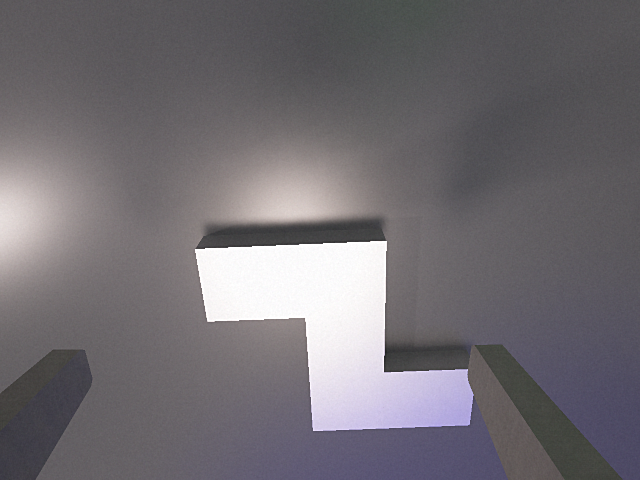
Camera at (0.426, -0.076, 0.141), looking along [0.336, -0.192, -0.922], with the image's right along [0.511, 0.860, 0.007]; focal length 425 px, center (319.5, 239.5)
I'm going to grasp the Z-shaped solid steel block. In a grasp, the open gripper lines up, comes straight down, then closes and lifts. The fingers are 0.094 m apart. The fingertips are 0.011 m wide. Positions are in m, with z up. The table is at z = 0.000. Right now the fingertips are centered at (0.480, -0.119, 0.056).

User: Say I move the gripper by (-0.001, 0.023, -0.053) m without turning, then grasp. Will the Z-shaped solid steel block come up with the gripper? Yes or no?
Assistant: No
